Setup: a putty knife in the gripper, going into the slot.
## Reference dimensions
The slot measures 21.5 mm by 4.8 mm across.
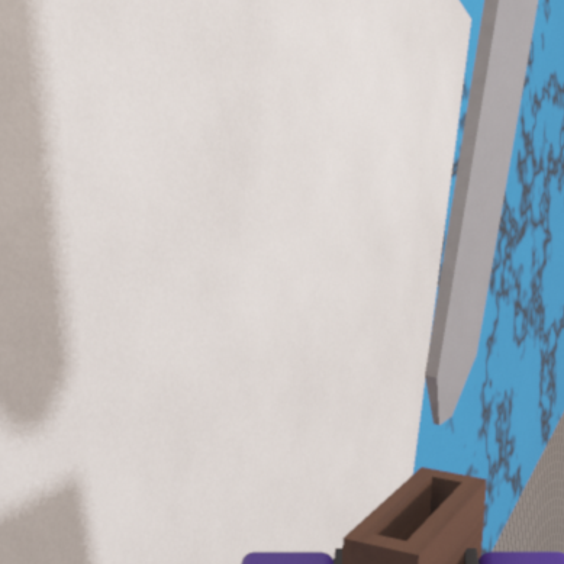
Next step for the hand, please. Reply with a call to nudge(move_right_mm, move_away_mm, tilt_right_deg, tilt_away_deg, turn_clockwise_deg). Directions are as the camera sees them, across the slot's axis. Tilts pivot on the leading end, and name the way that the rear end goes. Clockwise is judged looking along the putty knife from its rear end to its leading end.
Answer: nudge(-2.5, -5.1, -6, -3, 2)
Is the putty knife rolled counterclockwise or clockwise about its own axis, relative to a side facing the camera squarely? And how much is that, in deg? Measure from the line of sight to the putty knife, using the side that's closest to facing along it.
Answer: clockwise, 15 deg
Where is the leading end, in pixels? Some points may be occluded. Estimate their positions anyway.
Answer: [442, 419]
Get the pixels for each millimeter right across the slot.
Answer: 7.3
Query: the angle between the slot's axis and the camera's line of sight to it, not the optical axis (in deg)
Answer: 66 deg
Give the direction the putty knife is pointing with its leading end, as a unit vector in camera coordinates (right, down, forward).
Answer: [-0.15, 0.95, 0.28]
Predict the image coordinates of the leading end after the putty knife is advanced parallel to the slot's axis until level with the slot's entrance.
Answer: [438, 492]
